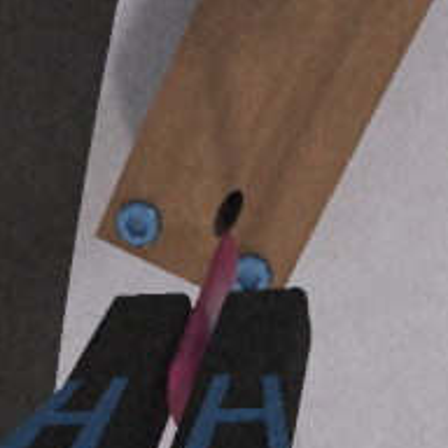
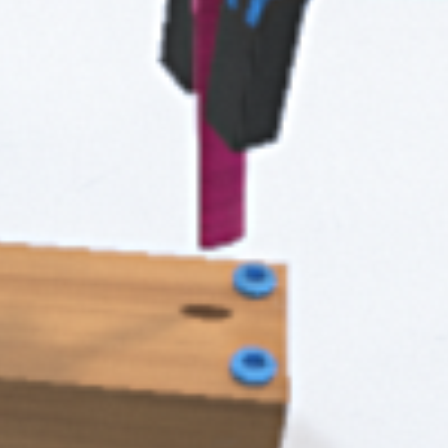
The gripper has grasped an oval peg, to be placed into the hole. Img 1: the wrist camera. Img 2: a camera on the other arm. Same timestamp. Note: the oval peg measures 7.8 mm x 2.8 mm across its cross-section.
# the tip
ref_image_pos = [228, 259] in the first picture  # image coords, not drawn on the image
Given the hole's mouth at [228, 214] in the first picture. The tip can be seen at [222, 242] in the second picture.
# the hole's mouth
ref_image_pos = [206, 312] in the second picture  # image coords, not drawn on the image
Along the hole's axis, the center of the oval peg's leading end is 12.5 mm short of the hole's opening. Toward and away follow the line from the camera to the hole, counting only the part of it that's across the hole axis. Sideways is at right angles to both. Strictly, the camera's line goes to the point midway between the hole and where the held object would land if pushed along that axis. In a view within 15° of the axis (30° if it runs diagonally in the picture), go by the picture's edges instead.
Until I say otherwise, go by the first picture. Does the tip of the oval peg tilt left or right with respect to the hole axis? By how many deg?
Left, 1°

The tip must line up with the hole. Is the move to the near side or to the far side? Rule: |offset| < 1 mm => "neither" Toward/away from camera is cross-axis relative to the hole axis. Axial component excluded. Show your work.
The first picture: tip at [228, 259], hole at [228, 214]
The second picture: tip at [222, 242], hole at [206, 312]
Let g be the gap along the axis, d the offset away from the first picture's camera, and s the offset to the right in the first picture
s ≈ 2.5 mm
In the first picture it looks 5.6 mm out along the axis: 0.35 g + 0.94 d - 0.02 s = 5.6
In the second picture it looks 10.6 mm out along the axis: 0.7 g + 0.07 d + 0.71 s = 10.6
Solving: g = 12.5 mm, d = 1.4 mm
=> Near side

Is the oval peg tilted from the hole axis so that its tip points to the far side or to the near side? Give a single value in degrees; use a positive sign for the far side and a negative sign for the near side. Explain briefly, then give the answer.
Tip at [228, 259]
30 mm back along its center line: [201, 337]
If it were straight, that would be at [190, 357]
The difference has a component of 21.7 px to the near side
At about 8.04 px/mm, that's 21.7 / 8.04 = 2.7 mm
Its rear end leans asin(2.7 / 30) = 5° that way, so its tip points to the far side
=> 5

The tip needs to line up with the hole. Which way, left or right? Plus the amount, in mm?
Left, 2.5 mm

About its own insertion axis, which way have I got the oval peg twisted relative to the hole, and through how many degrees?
Counterclockwise, through 27 degrees.

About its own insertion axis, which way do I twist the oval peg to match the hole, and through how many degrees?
Clockwise, through 27 degrees.
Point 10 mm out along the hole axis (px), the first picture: [217, 237]
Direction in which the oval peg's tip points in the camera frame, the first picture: [-0.10, -0.20, 0.97]
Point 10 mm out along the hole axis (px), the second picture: [212, 265]
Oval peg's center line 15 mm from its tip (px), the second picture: [222, 164]
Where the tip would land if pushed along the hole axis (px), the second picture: [215, 301]
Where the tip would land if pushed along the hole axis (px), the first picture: [240, 228]
